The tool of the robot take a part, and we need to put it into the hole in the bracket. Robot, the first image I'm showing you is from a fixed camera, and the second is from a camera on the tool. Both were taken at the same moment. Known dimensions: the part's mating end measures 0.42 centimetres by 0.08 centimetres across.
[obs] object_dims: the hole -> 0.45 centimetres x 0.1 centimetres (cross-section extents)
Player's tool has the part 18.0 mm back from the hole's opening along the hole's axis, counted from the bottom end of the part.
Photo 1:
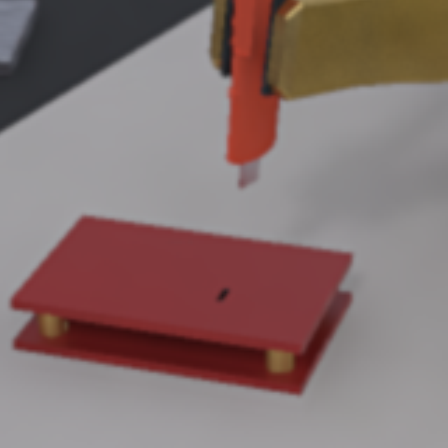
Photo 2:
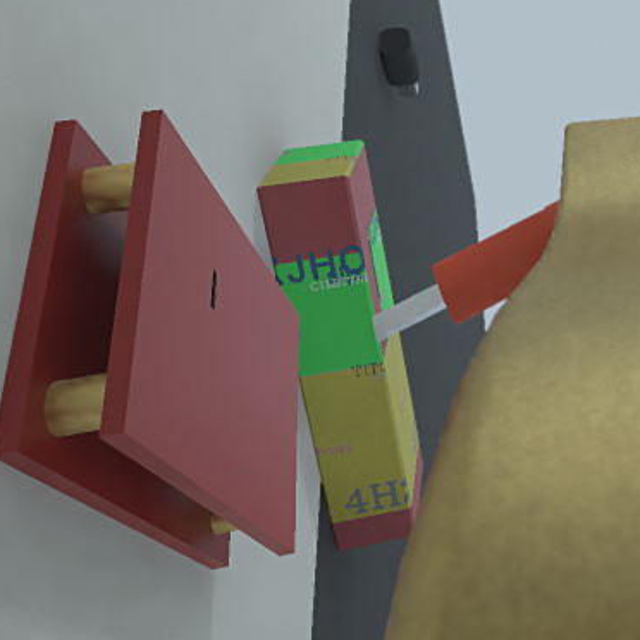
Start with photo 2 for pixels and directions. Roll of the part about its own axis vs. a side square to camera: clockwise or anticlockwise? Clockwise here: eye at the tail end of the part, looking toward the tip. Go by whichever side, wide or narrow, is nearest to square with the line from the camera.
anticlockwise

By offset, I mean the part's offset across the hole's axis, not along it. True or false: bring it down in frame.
False

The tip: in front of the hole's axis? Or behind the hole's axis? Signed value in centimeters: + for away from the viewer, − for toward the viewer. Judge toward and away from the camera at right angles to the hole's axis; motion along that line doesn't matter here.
-0.57

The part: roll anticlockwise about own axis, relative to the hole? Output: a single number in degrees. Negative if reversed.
-30

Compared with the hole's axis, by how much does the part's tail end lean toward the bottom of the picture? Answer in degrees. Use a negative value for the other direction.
-19

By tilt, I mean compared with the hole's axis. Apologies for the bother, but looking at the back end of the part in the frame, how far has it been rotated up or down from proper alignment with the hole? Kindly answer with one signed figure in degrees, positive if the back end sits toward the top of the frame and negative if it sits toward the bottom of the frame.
+19°

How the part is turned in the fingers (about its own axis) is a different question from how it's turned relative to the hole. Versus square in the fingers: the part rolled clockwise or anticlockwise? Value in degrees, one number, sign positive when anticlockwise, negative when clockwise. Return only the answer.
-1
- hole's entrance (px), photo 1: [223, 294]
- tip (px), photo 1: [248, 183]
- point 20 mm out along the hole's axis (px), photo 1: [221, 193]
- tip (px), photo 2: [375, 329]
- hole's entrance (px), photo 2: [214, 289]
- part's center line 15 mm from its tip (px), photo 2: [499, 266]
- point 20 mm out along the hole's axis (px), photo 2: [394, 263]
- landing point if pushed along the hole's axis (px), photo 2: [202, 357]
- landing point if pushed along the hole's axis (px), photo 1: [248, 273]

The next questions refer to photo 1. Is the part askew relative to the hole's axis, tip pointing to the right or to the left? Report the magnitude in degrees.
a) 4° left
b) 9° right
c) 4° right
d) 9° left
a

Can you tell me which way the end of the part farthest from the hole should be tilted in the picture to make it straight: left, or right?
Left

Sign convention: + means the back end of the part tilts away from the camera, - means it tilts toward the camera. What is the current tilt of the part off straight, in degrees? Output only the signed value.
-18

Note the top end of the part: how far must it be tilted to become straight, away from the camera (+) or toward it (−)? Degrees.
18°
